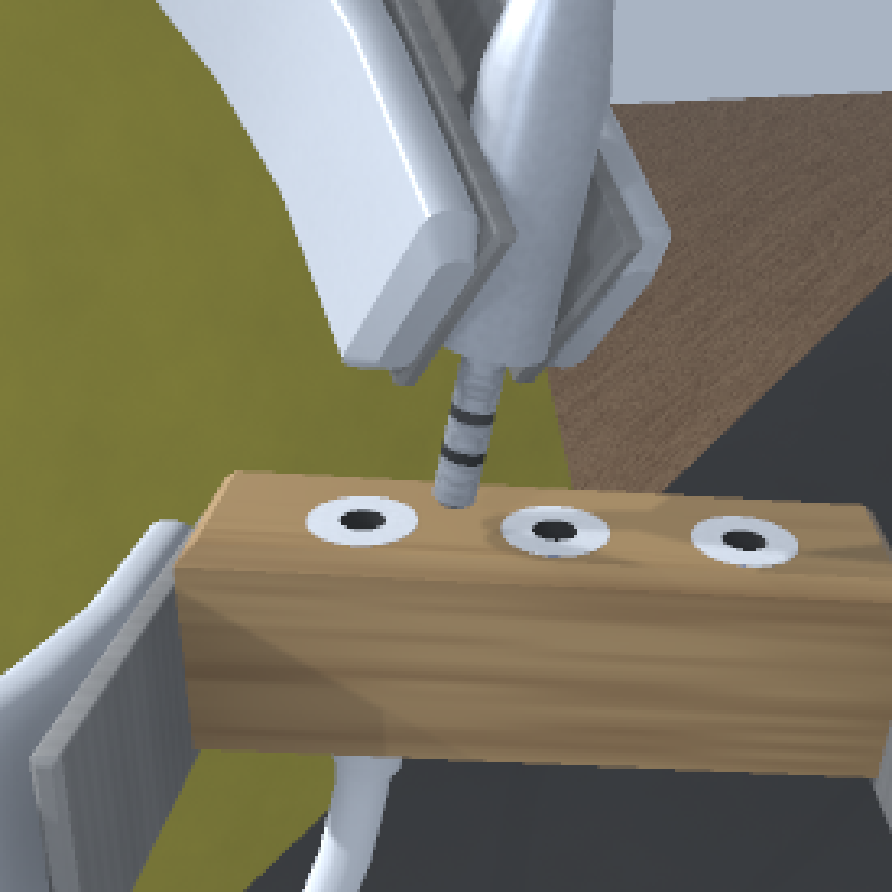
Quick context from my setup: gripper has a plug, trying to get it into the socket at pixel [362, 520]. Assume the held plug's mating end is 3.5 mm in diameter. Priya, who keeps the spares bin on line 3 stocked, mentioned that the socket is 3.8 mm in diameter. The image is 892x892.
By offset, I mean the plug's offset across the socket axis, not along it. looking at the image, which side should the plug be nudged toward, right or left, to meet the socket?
left
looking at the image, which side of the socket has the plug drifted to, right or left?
right
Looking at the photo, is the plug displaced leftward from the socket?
No
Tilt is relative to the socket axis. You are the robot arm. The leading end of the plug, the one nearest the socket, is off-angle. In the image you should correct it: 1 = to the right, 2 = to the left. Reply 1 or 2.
1
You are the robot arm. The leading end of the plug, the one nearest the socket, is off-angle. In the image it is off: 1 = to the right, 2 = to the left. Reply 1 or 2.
2
